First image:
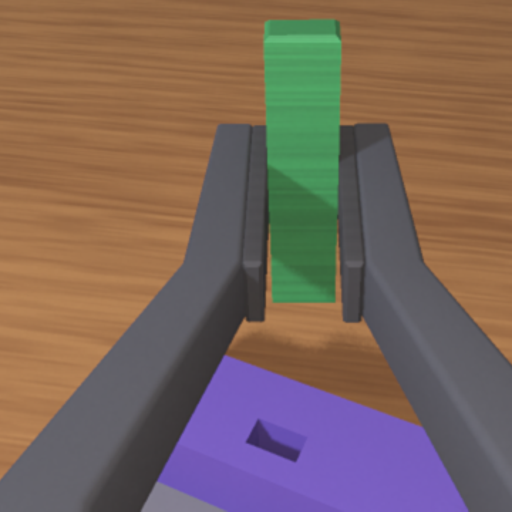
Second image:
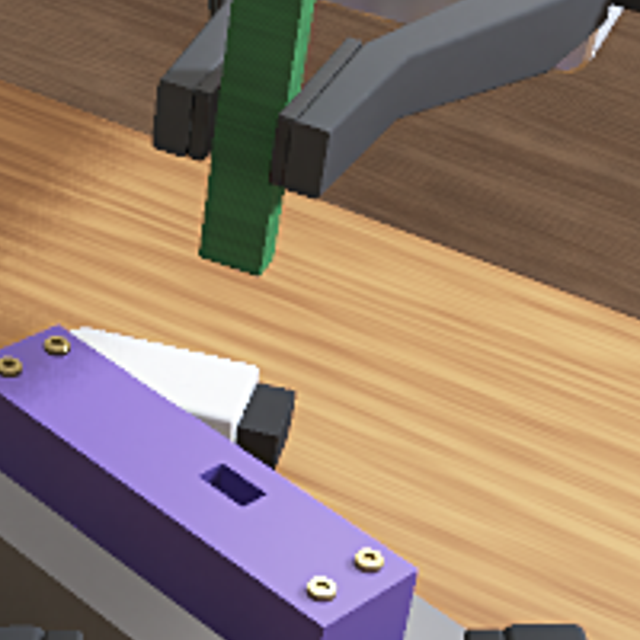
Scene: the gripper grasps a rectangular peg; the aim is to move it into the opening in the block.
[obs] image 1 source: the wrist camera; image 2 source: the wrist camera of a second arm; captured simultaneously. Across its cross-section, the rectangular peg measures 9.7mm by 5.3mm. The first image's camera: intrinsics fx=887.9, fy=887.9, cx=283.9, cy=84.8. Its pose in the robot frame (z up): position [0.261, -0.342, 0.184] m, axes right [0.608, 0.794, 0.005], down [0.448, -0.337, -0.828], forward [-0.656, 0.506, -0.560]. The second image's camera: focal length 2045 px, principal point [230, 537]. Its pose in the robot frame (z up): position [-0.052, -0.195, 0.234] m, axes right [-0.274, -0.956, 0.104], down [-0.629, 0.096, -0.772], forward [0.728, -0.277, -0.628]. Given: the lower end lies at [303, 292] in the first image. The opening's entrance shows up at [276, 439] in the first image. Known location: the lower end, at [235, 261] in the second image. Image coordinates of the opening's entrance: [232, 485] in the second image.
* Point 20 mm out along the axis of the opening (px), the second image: [246, 379]
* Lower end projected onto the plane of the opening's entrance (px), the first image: [299, 442]
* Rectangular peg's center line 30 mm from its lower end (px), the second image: [262, 73]
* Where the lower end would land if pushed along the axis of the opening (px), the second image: [209, 474]
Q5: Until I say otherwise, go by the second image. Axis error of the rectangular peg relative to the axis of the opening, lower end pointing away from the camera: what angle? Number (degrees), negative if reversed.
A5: 1
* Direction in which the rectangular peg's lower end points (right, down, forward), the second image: [-0.12, 0.76, 0.64]
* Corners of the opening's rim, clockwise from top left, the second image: [197, 476], [222, 463], [267, 494], [242, 507]
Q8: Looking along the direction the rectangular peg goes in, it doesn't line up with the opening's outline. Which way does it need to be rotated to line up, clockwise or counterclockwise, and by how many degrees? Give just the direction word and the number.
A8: clockwise 23
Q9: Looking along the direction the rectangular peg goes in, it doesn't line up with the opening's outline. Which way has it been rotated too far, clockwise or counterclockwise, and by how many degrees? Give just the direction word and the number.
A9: counterclockwise 23
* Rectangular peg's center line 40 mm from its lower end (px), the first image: [302, 77]
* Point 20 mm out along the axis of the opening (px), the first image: [276, 368]
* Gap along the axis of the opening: 38.8 mm
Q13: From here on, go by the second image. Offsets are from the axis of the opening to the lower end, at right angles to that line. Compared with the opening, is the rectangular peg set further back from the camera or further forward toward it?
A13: Further back
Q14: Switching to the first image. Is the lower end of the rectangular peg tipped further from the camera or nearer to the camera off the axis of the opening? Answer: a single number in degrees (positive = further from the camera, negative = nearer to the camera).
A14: 0
